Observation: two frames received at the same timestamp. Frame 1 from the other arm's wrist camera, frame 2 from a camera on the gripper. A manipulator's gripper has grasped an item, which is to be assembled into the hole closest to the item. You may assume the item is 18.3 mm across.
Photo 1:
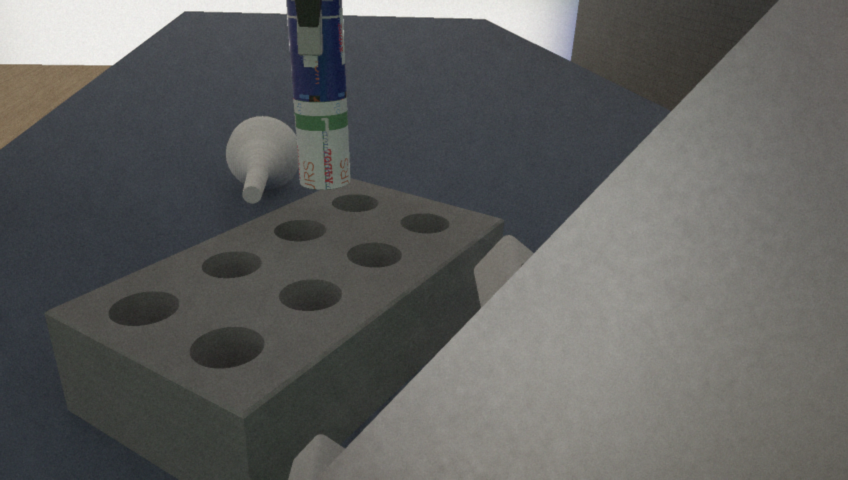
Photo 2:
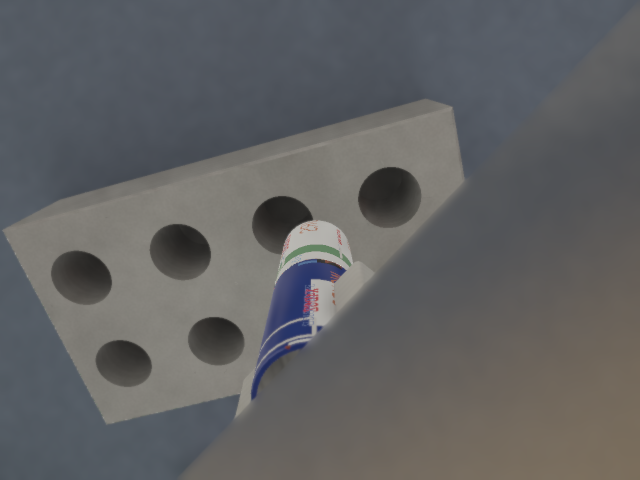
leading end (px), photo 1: (325, 182)
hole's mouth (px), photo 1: (300, 230)
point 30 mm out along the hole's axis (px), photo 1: (297, 152)
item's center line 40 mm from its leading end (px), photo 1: (318, 70)
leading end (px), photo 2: (316, 252)
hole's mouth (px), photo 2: (283, 226)
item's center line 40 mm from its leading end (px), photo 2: (315, 318)
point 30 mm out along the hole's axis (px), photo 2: (275, 264)
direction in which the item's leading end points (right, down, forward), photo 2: [0.00, -0.30, 0.96]
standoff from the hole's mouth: 17.0 mm
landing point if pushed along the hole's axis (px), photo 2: (316, 231)
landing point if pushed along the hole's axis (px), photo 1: (326, 224)
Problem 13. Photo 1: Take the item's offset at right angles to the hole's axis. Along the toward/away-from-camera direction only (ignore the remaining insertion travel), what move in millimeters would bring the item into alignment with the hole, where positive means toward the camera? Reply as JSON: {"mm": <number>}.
{"mm": 4.2}
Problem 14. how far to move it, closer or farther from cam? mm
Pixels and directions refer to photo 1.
closer, 4.2 mm
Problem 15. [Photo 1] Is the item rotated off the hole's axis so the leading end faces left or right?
right
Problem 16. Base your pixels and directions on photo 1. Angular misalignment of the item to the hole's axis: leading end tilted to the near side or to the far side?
near side
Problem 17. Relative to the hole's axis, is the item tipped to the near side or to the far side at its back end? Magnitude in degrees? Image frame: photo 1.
far side, 2°
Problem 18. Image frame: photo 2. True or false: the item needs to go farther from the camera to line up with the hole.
False
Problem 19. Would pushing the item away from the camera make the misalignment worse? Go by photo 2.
Yes
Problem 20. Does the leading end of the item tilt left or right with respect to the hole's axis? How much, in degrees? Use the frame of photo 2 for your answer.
right, 1°
